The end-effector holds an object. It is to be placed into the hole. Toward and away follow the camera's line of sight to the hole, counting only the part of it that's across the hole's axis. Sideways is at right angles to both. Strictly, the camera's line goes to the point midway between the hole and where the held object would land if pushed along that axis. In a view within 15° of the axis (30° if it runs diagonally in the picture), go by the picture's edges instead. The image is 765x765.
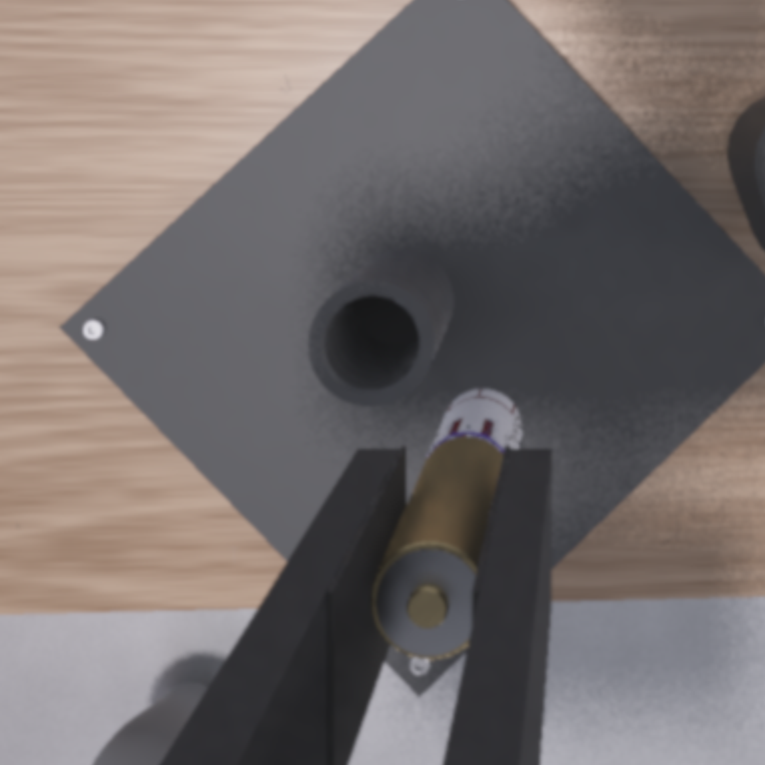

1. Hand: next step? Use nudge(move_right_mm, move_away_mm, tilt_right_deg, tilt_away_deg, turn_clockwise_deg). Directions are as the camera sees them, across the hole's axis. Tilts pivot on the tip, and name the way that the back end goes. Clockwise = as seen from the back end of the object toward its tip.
nudge(-24.3, -6.4, 2, -1, 0)
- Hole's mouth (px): (371, 343)
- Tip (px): (482, 427)
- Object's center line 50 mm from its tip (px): (429, 602)
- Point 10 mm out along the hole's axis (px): (358, 362)
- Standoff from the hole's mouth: 0 mm
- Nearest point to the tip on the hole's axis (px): (370, 344)
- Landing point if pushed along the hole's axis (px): (482, 426)
